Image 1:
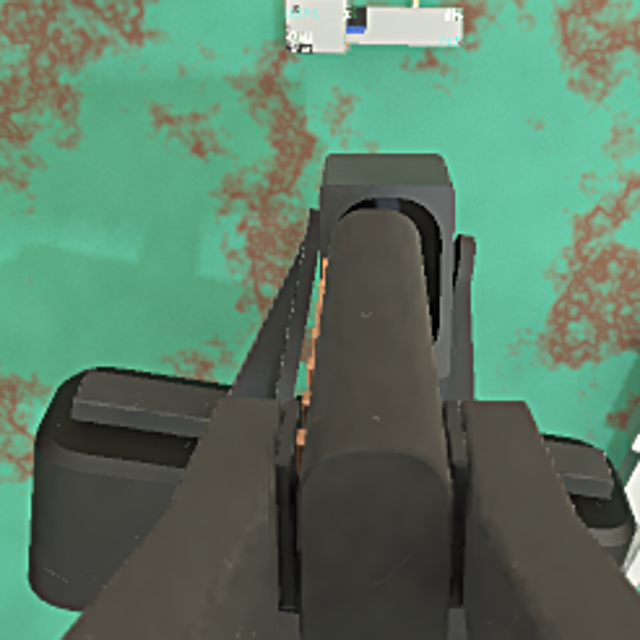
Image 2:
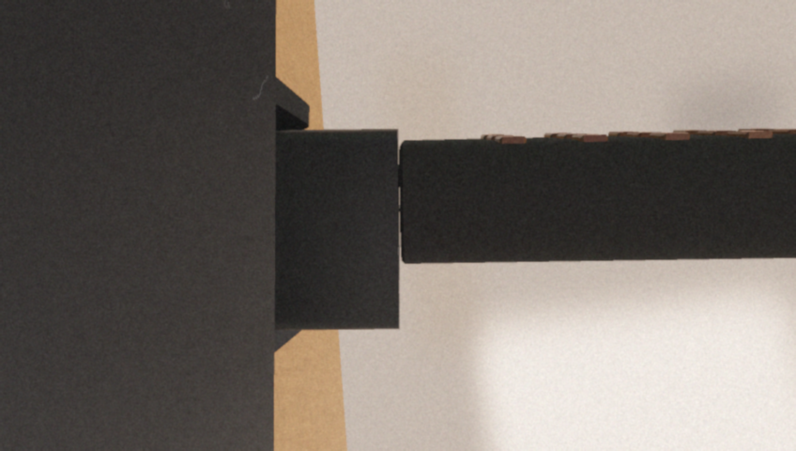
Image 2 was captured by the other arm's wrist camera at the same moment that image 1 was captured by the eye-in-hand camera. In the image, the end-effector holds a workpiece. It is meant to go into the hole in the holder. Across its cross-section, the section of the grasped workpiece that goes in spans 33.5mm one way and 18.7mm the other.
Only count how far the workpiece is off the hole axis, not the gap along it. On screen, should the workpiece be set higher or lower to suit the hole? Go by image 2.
lower
